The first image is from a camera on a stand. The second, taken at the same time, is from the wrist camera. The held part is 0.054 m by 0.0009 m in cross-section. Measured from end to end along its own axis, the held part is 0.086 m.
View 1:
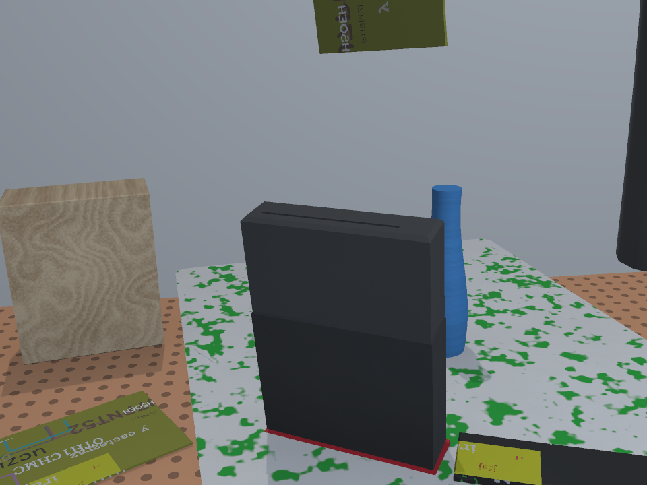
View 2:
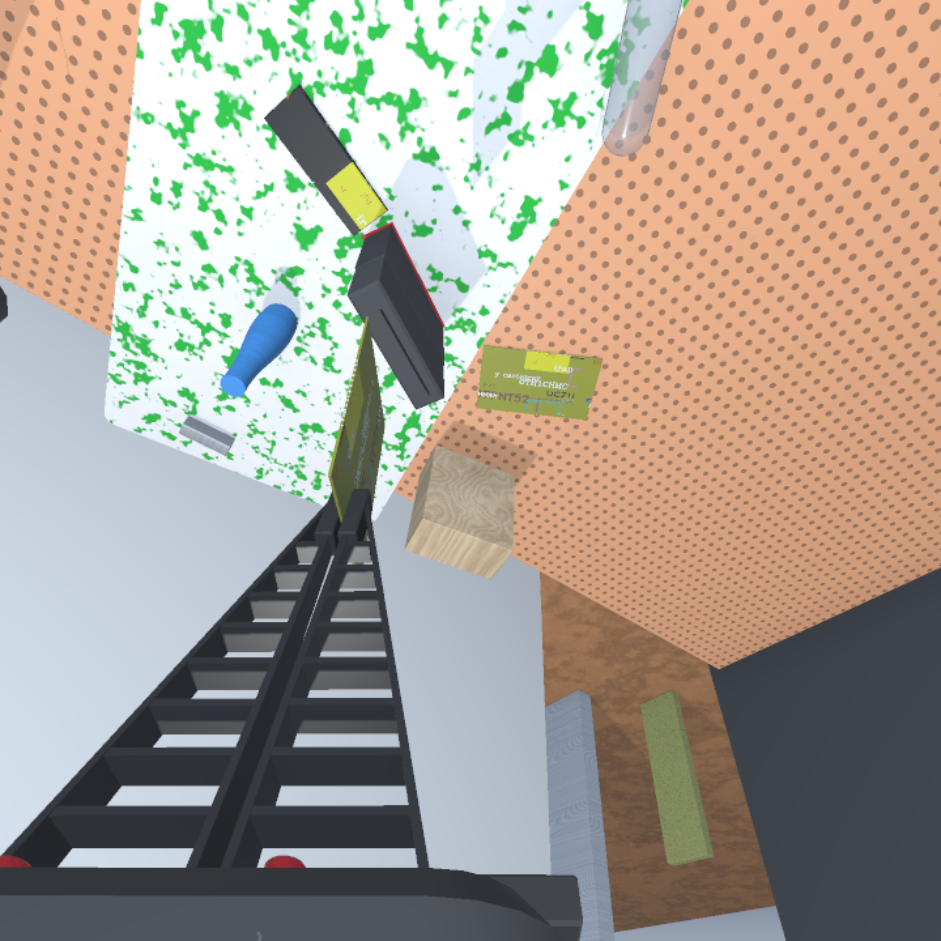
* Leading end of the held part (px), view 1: (377,50)
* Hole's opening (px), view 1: (327,219)
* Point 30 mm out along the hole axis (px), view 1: (320,138)
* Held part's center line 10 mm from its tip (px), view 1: (374,16)
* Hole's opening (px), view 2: (406,354)
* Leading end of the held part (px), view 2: (376,375)
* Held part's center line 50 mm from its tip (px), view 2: (361,457)
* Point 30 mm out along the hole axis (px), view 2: (404,382)
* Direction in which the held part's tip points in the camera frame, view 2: [-0.01, -0.70, 0.71]
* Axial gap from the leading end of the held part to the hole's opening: 60 mm
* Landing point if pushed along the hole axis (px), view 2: (386,318)
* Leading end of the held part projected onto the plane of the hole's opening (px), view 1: (384,225)
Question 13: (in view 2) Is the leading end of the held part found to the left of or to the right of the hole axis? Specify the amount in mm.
Left, 13 mm
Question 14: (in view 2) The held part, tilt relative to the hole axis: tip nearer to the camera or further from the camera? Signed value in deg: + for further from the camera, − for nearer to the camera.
-7
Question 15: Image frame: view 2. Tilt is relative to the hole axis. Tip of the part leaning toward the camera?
Yes
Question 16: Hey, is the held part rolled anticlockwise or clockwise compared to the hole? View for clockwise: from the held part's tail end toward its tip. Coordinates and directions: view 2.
Clockwise
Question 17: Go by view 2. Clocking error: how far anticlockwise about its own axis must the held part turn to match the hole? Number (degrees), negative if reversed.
23
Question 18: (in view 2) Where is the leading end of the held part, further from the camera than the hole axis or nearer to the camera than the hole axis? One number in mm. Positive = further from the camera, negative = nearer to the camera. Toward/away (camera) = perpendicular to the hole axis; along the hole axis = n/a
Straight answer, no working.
-18
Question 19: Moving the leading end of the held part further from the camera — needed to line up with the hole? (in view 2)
Yes
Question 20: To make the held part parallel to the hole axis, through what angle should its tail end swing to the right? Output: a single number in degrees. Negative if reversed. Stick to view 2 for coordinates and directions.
1
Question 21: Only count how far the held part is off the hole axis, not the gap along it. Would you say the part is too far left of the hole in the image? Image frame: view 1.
No
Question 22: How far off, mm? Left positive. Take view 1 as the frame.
-20 mm
